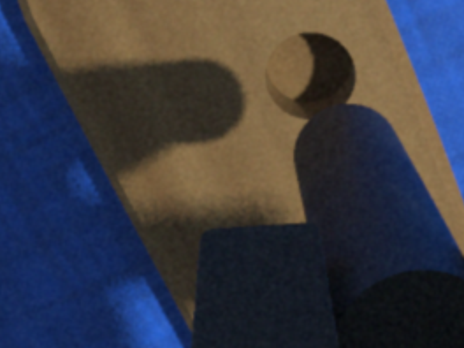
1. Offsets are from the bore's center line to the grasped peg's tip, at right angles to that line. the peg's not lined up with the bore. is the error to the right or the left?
to the right

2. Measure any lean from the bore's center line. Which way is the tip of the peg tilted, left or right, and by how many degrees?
Left, 3 degrees

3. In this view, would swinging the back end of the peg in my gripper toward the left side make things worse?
No

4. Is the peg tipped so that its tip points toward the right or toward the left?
Its tip points toward the left.

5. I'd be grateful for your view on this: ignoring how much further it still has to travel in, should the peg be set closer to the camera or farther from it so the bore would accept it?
closer

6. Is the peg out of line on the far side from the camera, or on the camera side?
On the far side from the camera, 2 mm.
